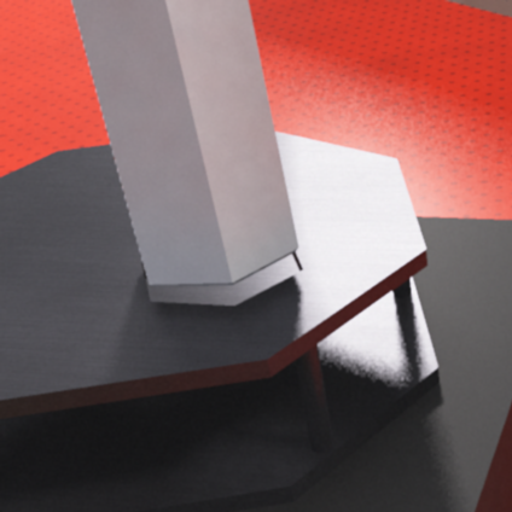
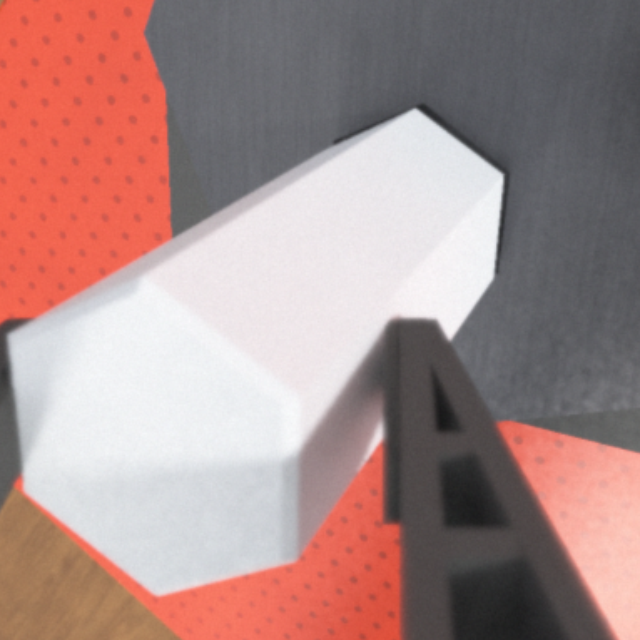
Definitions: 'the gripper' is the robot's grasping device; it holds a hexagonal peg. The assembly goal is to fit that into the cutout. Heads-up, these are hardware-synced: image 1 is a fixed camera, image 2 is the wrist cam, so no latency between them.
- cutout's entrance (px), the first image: [221, 266]
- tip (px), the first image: [219, 255]
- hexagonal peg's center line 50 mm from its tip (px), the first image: [166, 33]
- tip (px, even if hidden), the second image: [410, 212]
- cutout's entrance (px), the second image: [415, 207]
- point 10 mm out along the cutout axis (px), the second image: [396, 225]
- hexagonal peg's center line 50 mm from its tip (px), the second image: [300, 311]
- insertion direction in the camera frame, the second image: [0.36, -0.40, 0.84]
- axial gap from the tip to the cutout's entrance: 3 mm
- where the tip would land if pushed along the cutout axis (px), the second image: [415, 207]
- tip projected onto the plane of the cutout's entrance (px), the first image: [221, 265]
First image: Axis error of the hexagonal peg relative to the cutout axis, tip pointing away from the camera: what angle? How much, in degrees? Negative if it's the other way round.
-3
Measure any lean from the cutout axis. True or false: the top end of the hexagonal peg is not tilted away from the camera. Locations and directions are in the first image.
False
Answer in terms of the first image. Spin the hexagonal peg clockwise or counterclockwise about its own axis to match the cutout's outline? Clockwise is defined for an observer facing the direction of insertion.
clockwise
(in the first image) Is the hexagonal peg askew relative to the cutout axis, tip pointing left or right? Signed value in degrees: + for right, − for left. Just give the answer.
+2
